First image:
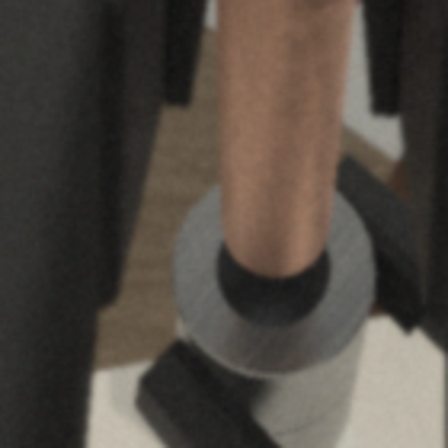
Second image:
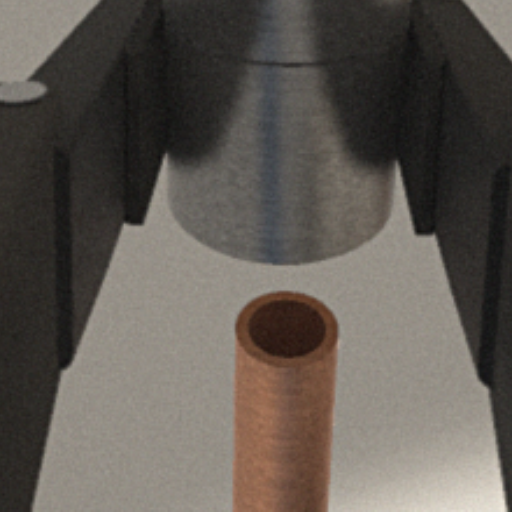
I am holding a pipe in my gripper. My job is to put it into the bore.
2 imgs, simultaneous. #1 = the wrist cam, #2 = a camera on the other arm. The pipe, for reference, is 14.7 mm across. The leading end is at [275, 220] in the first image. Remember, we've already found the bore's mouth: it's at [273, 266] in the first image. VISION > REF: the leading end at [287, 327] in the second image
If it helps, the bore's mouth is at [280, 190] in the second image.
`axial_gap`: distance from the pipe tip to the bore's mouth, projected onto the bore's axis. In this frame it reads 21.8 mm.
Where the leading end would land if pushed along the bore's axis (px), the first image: [272, 281]
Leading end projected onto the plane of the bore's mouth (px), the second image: [291, 197]
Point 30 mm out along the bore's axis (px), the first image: [277, 180]
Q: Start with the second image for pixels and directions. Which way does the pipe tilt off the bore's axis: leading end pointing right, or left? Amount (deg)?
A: 0.0°
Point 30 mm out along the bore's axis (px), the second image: [274, 364]
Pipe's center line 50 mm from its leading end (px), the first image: [283, 32]
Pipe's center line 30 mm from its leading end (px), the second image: [281, 484]
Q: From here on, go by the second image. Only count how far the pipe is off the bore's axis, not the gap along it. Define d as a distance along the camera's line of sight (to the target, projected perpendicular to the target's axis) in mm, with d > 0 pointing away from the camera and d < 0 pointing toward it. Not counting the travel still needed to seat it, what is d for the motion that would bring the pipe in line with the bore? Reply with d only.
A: 1
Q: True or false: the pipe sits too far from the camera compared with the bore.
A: False
